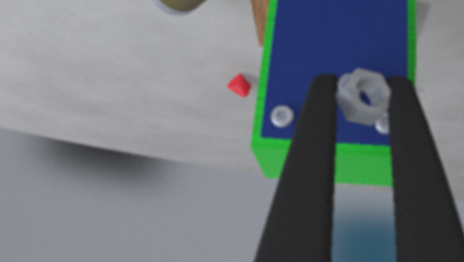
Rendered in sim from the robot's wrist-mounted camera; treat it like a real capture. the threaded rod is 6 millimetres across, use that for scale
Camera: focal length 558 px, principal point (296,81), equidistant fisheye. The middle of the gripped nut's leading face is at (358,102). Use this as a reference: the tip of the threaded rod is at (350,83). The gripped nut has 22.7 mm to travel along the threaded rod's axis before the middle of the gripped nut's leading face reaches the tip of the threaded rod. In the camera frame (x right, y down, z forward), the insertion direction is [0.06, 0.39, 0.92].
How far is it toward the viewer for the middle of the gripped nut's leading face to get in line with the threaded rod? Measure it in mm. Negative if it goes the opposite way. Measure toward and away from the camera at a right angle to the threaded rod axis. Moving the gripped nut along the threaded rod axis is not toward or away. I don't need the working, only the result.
-13.7
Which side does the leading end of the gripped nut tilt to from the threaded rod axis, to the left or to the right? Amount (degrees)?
Left, 25°
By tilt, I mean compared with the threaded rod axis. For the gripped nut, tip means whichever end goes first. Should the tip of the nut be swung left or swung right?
It should be swung right.
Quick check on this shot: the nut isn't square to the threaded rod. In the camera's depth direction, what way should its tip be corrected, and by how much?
Away from the camera, 8°
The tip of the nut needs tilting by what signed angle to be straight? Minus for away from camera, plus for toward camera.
-8°
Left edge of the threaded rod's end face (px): (338,82)
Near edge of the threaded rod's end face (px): (349,94)
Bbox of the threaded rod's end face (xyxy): [338, 73, 361, 94]
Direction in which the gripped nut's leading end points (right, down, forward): [-0.38, 0.44, 0.82]
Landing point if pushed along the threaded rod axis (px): (354,135)
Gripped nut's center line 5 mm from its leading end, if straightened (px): (359,93)
